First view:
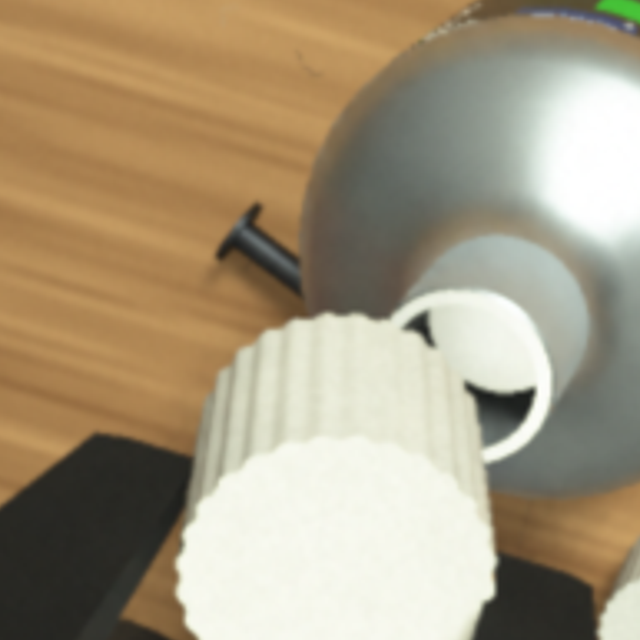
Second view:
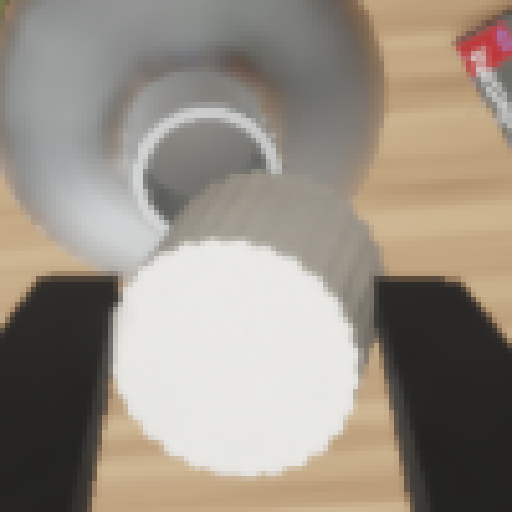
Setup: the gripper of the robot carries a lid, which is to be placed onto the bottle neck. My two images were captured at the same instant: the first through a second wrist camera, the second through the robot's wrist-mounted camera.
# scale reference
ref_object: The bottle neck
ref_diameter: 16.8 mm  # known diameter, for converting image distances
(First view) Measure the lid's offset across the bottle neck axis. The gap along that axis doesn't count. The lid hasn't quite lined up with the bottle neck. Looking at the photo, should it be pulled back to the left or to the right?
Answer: It should be pulled back to the right.

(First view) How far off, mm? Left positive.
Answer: 3.1 mm

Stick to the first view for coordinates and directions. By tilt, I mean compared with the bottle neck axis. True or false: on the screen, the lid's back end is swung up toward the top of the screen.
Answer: False

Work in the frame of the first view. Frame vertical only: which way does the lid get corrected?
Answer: Toward the bottom

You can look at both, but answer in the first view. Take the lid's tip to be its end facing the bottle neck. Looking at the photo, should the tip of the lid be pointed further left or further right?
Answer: It should be pointed further right.

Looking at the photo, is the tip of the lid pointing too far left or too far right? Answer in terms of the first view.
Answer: It's pointing too far left.

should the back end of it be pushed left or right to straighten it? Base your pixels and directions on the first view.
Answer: left
